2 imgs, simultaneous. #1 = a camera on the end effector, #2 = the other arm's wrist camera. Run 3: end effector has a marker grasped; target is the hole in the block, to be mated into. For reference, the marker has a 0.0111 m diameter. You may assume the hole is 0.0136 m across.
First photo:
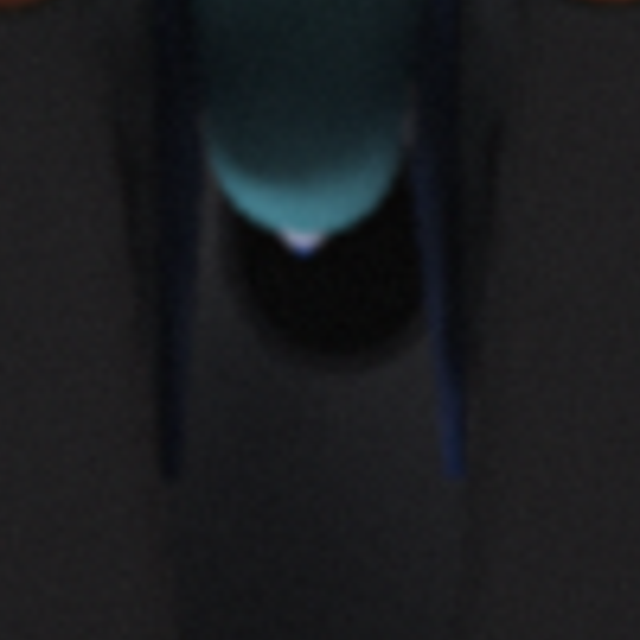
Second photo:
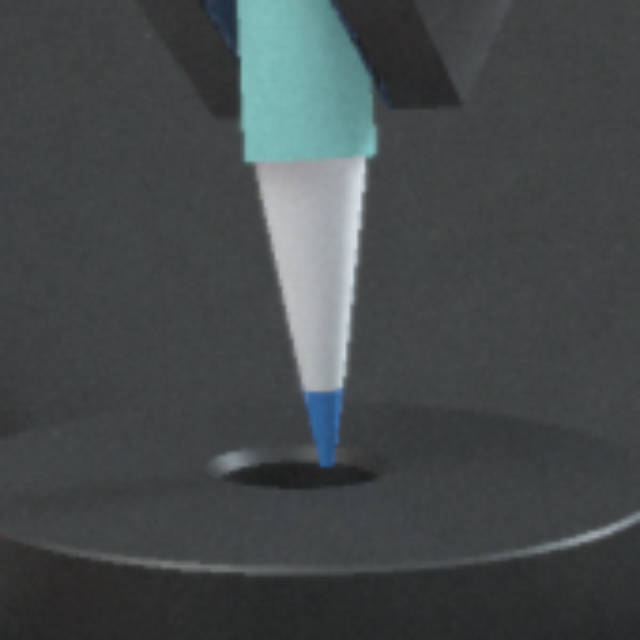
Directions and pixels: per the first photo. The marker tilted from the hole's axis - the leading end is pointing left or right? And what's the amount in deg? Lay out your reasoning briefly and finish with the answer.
Leading end at [304, 242]
30 mm back along its center line: [305, 93]
If it were straight, that would be at [299, 145]
The difference has a component of 6.4 px right
At about 18.65 px/mm, that's 6.4 / 18.65 = 0.3 mm
Its rear end leans asin(0.3 / 30) = 1° that way, so its leading end points left
Answer: 1° left
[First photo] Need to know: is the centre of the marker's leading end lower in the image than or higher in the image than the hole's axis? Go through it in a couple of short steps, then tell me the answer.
Leading end at [304, 242], hole at [338, 227]
Gap along the axis ≈ 0.2 mm
Pushed straight in, it lands at [304, 243]
Its miss has a component of 15.7 px down in the image
Scale that way ≈ 18.07 px/mm
Offset = 15.7 / 18.07 = 0.9 mm
Answer: Lower
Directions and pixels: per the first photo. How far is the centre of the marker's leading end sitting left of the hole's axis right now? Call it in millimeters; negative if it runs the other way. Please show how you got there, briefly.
Leading end at [304, 242], hole at [338, 227]
Gap along the axis ≈ 0.2 mm
Pushed straight in, it lands at [304, 243]
Its miss has a component of 34.1 px left
Scale that way ≈ 15.46 px/mm
Offset = 34.1 / 15.46 = 2.2 mm
Answer: +2.2
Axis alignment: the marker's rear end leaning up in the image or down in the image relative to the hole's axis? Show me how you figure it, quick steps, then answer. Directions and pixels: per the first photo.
Leading end at [304, 242]
30 mm back along its center line: [305, 93]
If it were straight, that would be at [299, 145]
The difference has a component of 51.5 px up in the image
At about 21.07 px/mm, that's 51.5 / 21.07 = 2.4 mm
Its rear end leans asin(2.4 / 30) = 5° that way, so its leading end points down in the image
Answer: Up
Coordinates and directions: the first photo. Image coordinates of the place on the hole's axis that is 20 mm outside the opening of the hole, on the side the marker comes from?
[339, 164]
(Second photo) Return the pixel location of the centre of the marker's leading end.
[327, 465]
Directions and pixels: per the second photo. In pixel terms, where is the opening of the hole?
[299, 465]
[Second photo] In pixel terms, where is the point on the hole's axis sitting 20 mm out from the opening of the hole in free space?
[299, 225]
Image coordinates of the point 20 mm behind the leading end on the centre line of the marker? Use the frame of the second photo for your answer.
[313, 224]
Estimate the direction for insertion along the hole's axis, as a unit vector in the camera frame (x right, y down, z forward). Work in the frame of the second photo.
[0.00, 0.99, -0.14]
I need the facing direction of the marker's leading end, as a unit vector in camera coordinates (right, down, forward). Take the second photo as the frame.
[0.05, 1.00, -0.07]
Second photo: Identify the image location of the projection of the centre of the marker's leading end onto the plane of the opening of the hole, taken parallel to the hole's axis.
[327, 466]
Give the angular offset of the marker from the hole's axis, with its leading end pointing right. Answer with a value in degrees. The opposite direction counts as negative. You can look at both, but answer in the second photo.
+3
